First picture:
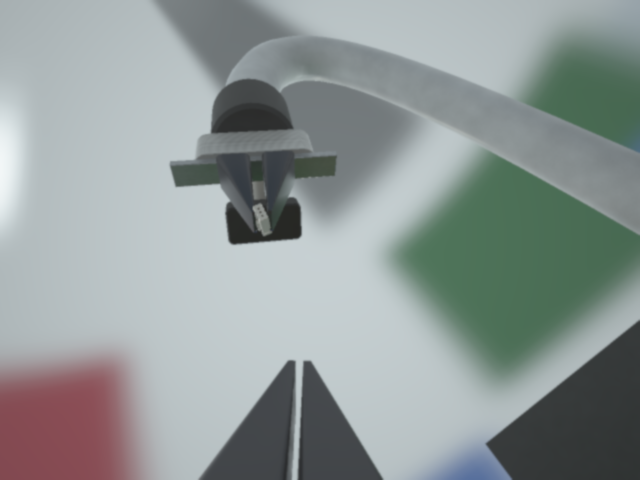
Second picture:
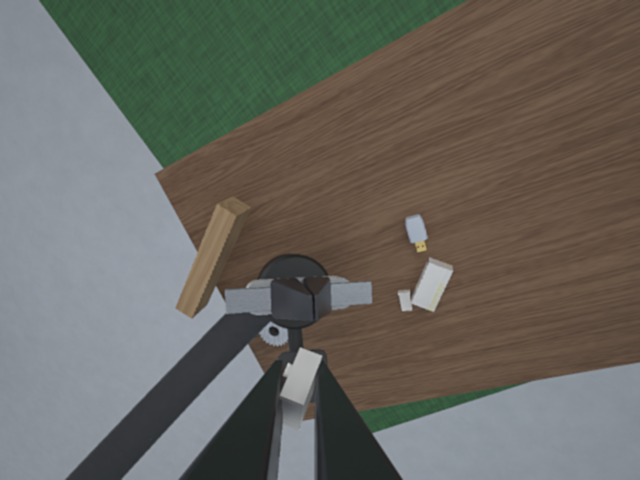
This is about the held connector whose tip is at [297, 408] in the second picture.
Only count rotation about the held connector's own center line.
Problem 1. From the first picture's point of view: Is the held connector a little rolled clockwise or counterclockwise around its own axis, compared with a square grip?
Counterclockwise
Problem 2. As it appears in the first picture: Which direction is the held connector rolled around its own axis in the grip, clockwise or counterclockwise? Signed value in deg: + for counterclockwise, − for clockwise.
+19
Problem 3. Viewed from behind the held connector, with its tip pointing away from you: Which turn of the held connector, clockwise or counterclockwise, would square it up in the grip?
Counterclockwise
